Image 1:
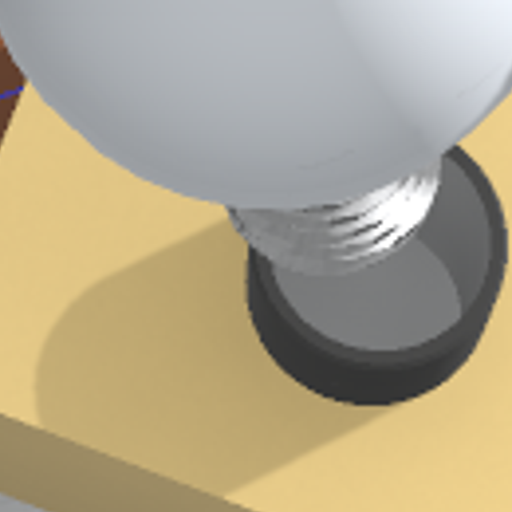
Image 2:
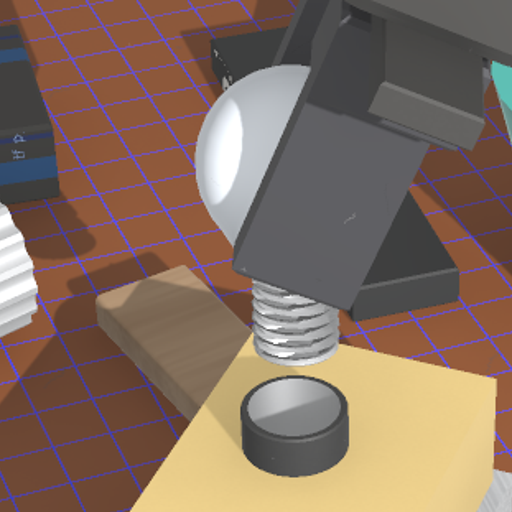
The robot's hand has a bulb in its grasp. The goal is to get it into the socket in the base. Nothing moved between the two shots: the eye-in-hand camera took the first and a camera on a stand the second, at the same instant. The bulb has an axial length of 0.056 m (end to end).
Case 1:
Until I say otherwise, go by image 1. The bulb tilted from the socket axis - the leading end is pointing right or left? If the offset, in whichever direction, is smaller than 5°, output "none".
right
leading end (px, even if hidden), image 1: x=330, y=173
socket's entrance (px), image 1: x=379, y=241
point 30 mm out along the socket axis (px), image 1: x=424, y=54
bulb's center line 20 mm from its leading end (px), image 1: x=304, y=37
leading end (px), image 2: x=296, y=347
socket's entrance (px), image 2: x=294, y=407
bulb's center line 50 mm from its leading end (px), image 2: x=290, y=103
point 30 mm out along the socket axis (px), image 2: x=289, y=280
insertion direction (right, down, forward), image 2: [-0.01, 0.74, 0.68]
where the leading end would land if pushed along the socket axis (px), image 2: x=297, y=392
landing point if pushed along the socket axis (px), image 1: x=321, y=232
